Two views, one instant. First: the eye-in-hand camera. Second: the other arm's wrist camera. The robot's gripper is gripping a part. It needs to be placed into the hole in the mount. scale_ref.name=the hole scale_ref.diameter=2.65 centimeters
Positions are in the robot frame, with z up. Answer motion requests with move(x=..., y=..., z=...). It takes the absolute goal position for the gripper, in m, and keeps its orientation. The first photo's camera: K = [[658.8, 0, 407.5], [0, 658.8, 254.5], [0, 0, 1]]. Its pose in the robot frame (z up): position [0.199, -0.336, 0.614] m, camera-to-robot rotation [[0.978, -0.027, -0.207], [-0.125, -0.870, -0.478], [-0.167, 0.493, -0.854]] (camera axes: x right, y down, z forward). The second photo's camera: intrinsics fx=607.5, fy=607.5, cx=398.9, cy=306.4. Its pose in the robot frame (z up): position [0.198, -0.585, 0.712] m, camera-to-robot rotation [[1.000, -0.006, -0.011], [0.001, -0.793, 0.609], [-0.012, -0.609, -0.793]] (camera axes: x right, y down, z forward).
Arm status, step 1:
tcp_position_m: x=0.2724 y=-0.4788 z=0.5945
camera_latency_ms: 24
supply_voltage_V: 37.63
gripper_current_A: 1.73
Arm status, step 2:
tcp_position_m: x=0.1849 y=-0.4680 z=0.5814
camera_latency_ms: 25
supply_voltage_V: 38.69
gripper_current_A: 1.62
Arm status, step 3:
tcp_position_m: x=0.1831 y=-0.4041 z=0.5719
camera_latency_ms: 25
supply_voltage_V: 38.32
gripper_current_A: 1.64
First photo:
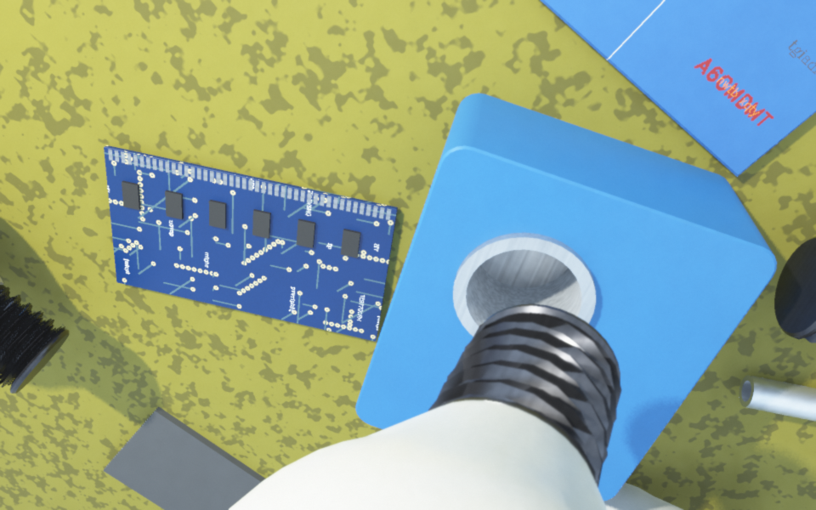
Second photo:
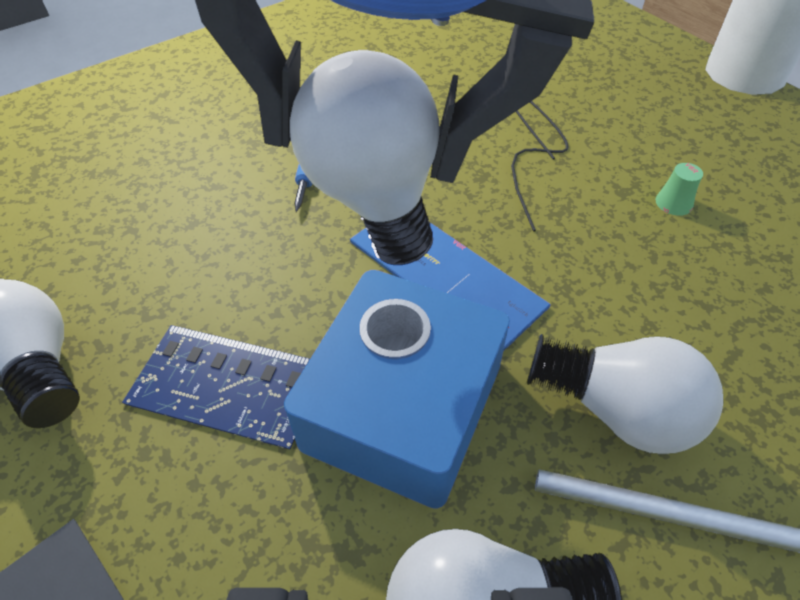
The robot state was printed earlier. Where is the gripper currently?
x=0.1831 y=-0.4041 z=0.5719
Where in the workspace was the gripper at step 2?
x=0.1849 y=-0.4680 z=0.5814
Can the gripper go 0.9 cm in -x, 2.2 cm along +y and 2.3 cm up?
move(x=0.1741, y=-0.3821, z=0.5949)
